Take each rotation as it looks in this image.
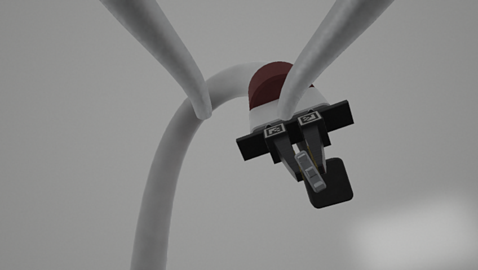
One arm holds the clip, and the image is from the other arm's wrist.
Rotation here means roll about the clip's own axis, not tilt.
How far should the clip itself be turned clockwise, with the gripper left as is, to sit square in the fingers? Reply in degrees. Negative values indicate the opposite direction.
+11

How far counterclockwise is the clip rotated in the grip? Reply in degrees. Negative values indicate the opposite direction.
+11
